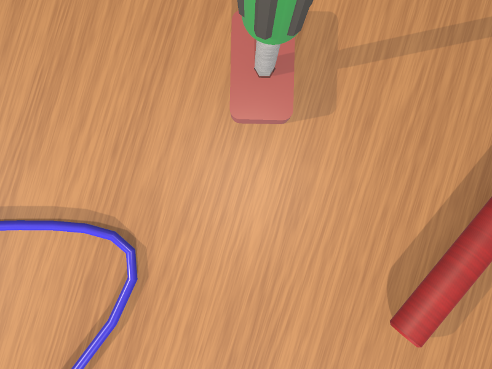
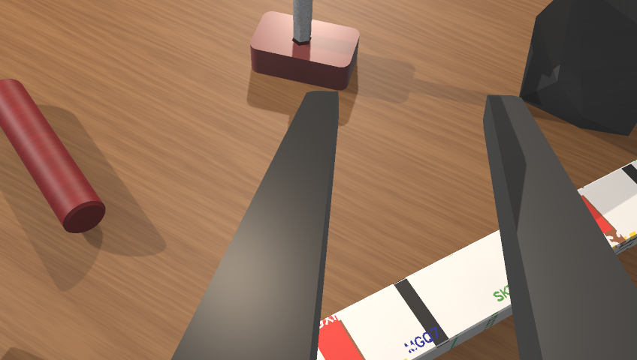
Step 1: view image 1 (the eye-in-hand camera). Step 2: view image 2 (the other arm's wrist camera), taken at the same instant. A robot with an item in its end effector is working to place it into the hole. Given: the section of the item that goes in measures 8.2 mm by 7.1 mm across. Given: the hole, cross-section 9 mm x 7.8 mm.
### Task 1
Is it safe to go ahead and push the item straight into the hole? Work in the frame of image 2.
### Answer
Yes. It's lined up and straight, so guide it straight in.
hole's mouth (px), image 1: (264, 68)
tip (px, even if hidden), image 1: (264, 67)
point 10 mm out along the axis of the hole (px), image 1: (265, 62)
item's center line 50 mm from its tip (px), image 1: (270, 29)
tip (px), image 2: (302, 36)
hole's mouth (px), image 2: (301, 39)
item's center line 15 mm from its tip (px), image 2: (302, 9)
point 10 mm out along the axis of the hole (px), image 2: (302, 21)
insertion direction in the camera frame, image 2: [-0.04, 0.59, 0.81]
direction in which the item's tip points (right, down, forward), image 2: [-0.04, 0.59, 0.81]
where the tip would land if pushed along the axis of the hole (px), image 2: (302, 38)
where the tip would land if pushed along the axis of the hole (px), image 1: (264, 68)
